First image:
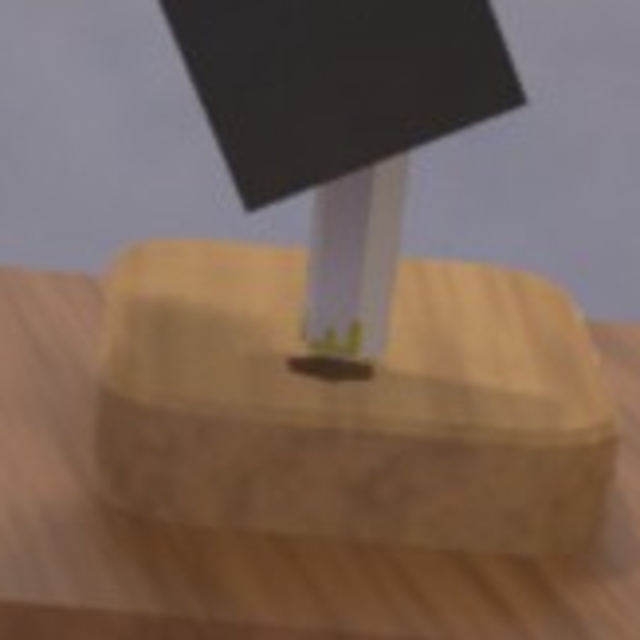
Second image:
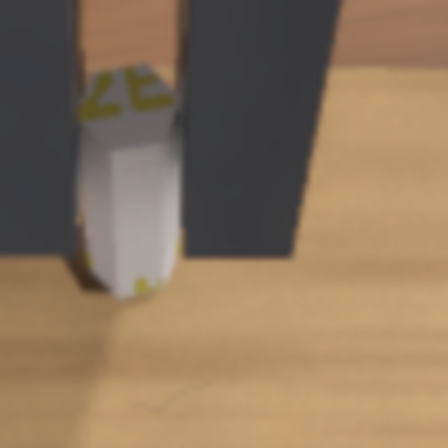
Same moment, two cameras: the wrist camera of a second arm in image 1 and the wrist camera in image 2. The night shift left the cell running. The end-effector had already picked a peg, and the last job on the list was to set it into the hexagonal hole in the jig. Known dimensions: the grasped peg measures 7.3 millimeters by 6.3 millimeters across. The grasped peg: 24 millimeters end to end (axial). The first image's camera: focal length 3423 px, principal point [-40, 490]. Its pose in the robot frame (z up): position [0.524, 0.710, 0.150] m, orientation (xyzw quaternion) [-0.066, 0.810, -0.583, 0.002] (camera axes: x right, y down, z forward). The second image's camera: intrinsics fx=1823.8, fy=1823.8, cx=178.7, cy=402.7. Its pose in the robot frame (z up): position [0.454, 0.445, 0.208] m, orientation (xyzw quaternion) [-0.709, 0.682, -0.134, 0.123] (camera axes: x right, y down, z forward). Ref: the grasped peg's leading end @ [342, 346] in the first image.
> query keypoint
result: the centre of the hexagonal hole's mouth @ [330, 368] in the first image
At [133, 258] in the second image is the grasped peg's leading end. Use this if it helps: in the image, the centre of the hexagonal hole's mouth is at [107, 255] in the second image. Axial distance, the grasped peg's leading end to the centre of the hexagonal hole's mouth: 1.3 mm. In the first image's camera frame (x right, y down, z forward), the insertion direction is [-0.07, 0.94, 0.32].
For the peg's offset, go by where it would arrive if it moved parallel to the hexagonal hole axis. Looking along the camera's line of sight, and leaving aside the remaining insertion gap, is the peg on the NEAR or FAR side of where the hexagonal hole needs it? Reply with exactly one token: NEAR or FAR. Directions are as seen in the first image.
FAR

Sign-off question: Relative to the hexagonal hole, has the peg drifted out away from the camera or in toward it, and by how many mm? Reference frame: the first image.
Out away from the camera, 2.1 mm

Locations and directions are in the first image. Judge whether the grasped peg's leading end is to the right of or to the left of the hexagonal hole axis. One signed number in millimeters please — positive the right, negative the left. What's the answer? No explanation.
0.7

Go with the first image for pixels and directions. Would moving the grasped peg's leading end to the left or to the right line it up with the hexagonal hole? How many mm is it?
Left, 0.7 mm

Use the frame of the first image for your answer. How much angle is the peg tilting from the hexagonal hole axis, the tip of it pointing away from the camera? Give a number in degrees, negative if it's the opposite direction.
0.8

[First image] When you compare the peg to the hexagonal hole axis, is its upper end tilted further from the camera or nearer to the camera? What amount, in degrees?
Nearer, 0.8°

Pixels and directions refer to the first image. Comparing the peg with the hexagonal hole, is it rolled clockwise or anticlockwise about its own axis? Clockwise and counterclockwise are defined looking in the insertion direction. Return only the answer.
Anticlockwise
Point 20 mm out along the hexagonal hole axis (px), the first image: [359, 119]
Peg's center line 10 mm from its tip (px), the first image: [356, 224]
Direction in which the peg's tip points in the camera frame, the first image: [-0.07, 0.94, 0.33]
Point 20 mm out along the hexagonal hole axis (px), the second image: [103, 132]
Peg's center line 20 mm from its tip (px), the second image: [129, 134]
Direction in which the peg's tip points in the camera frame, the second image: [-0.01, 0.36, 0.93]
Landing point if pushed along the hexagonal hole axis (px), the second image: [133, 265]
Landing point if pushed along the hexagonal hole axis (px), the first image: [340, 361]
